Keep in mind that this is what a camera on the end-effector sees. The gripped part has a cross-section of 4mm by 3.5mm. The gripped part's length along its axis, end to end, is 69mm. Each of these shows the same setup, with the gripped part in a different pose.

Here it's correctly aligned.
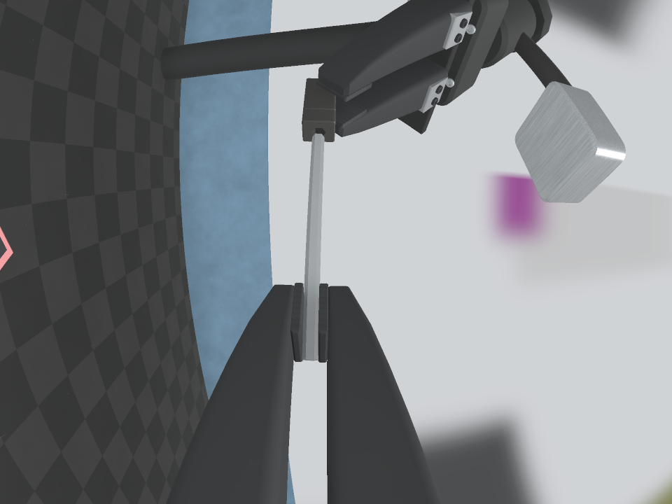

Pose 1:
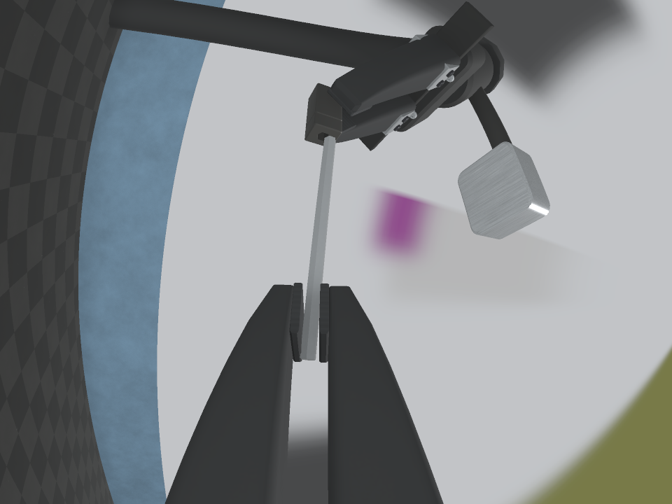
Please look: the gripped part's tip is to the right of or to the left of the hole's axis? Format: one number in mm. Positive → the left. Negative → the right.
-2.5
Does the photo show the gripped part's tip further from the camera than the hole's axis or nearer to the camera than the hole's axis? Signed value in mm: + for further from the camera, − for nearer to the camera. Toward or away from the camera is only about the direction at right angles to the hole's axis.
-7.9
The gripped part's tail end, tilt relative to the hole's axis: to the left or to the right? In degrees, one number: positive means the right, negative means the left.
-3.5
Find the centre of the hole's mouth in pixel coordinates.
[322, 136]
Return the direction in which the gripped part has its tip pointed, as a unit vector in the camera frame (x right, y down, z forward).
[0.07, -0.90, 0.42]

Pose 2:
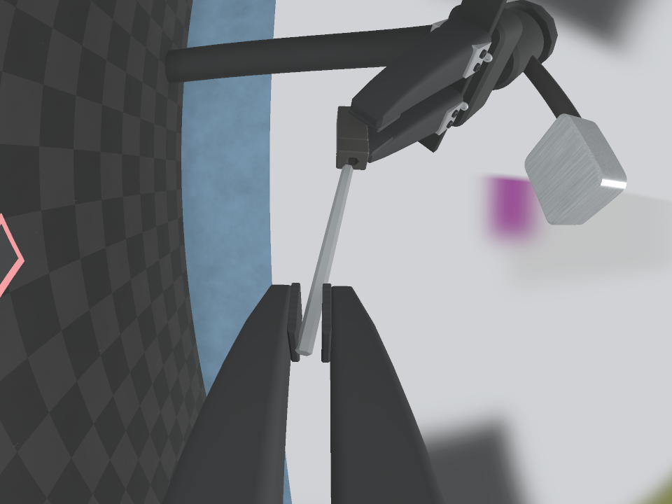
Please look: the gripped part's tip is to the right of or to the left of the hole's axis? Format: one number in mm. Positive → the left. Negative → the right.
+1.6
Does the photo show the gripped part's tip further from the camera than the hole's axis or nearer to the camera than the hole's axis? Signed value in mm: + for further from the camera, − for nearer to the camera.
+3.1
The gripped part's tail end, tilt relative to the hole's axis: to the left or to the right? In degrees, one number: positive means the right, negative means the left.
-8.7
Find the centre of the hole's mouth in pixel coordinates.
[352, 161]
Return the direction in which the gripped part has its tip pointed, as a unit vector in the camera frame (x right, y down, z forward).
[0.17, -0.76, 0.63]
